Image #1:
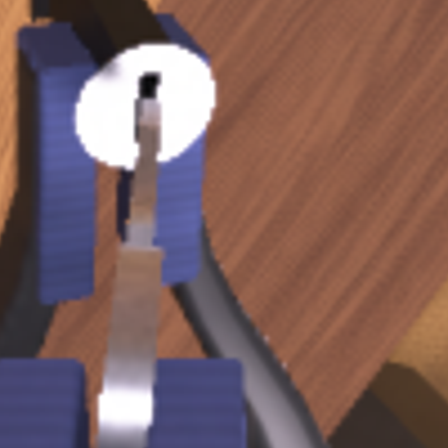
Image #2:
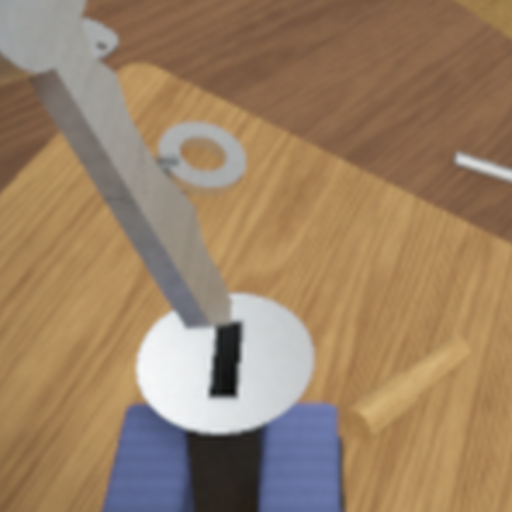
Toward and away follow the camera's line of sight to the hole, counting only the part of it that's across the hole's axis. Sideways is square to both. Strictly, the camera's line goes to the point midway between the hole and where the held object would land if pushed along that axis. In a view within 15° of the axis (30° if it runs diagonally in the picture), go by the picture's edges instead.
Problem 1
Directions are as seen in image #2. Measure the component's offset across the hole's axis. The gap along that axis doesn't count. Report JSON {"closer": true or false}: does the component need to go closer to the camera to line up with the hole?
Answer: {"closer": true}
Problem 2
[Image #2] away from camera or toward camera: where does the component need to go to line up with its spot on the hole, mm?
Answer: toward camera, 1.8 mm
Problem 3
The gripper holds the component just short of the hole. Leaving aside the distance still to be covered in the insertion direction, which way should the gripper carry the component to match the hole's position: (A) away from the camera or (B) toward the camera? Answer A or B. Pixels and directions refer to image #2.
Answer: B
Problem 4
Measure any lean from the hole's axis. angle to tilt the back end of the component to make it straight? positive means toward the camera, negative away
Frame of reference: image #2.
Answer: +3.4°
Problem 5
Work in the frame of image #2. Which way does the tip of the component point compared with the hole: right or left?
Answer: Right
